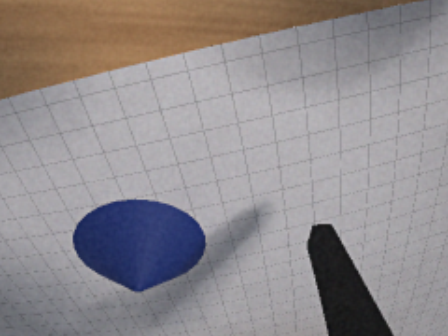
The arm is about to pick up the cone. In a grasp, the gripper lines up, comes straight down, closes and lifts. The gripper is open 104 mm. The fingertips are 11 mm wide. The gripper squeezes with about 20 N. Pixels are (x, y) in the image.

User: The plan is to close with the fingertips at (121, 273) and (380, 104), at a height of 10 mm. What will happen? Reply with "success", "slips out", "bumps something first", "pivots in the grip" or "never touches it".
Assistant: bumps something first
